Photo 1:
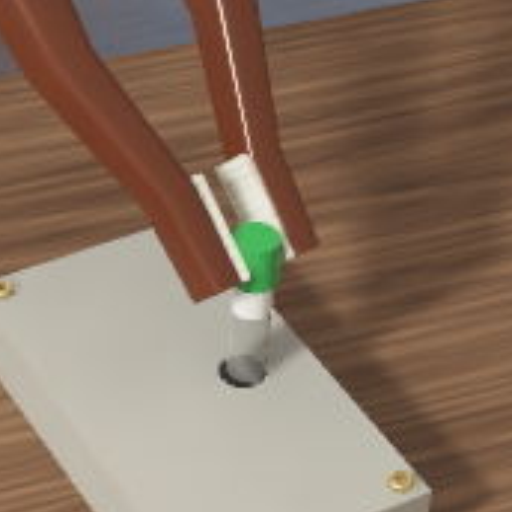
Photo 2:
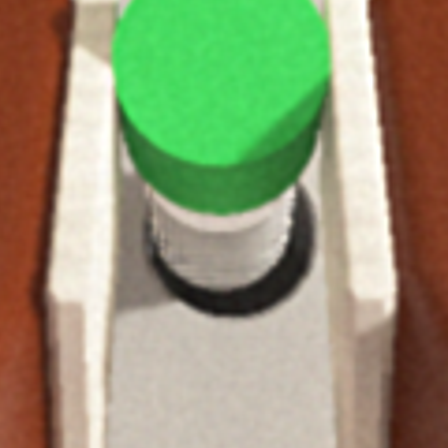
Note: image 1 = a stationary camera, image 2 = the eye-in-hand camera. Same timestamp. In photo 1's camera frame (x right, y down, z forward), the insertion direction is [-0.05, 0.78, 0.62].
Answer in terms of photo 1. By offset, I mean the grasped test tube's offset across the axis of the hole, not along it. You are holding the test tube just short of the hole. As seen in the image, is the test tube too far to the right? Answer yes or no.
Yes
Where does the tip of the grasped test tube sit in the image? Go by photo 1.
(246, 370)
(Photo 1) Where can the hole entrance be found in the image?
(242, 370)
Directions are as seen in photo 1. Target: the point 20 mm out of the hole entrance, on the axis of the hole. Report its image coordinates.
(247, 313)
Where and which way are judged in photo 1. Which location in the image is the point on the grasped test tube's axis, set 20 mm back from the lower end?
(250, 312)
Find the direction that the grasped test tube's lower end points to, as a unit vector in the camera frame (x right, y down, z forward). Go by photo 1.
[-0.04, 0.78, 0.62]
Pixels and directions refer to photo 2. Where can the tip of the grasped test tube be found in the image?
(221, 223)
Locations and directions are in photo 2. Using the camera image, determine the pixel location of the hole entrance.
(230, 234)
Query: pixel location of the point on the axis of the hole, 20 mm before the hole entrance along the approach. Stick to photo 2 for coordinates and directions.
(231, 171)
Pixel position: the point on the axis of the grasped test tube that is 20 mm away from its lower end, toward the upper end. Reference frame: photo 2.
(221, 161)
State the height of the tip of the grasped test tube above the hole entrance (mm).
0.2
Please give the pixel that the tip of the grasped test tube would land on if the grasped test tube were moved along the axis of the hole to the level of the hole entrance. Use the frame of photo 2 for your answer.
(221, 224)
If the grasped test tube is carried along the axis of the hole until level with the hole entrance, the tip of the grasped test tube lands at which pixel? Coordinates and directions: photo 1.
(246, 371)
